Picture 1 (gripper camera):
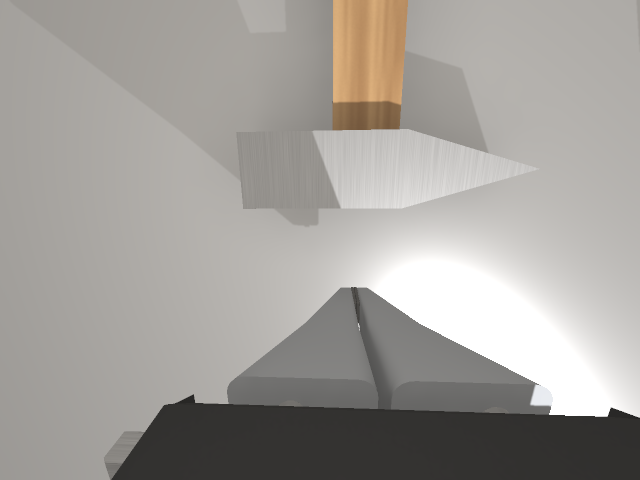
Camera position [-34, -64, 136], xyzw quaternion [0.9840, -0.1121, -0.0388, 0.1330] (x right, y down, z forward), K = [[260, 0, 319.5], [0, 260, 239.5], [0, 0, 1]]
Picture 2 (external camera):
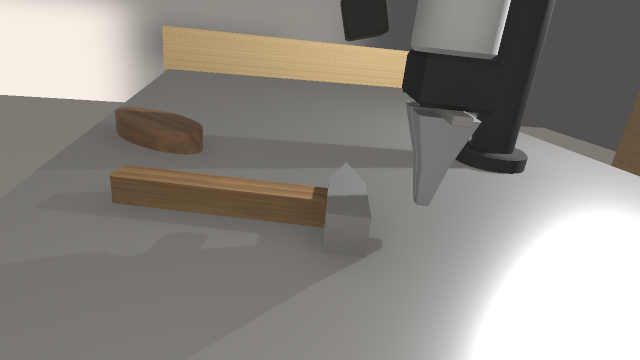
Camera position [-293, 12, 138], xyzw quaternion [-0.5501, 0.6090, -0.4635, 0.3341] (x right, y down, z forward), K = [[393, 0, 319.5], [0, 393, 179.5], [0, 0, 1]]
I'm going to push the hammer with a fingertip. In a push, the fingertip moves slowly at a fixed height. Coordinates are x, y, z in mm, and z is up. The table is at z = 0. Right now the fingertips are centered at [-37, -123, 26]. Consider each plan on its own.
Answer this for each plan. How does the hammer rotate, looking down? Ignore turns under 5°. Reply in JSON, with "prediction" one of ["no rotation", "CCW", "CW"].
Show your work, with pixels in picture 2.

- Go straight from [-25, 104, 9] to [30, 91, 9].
Center of mass: [334, 206]
Path: [104, 210] to [142, 181]
Looking along the push, its line passes 159 mm left of the center of mass.
Pushing on the left turns it clockwise.
Answer: {"prediction": "CW"}

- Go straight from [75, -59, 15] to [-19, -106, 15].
Center of mass: [334, 206]
Path: [313, 164] to [388, 204]
Looking along the push, its line passes 43 mm left of the center of mass.
Pushing on the left turns it clockwise.
Answer: {"prediction": "CW"}

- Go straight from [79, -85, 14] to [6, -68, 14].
Center of mass: [334, 206]
Path: [337, 165] to [337, 192]
Looking along the push, its line passes 2 mm left of the center of mass.
The fingertip meets that side 74° from head-on, so it slides along it, and the force ends up left of the center of mass.
That turns it clockwise.
Answer: {"prediction": "CW"}

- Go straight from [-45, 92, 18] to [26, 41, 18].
Center of mass: [334, 206]
Path: [113, 210] to [205, 175]
Looking along the push, its line passes 110 mm left of the center of mass.
Pushing on the left turns it clockwise.
Answer: {"prediction": "CW"}

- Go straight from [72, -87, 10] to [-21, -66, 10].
Center of mass: [334, 206]
Path: [341, 171] to [341, 210]
Looking along the push, its line passes 6 mm left of the center of mass.
Pushing on the left turns it clockwise.
Answer: {"prediction": "CW"}
